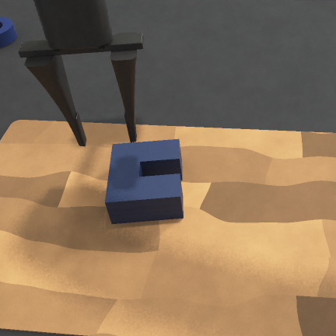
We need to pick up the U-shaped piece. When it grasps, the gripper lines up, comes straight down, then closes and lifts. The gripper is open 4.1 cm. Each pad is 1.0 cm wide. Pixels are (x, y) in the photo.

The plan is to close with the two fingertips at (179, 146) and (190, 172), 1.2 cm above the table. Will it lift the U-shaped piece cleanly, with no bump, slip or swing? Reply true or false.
false
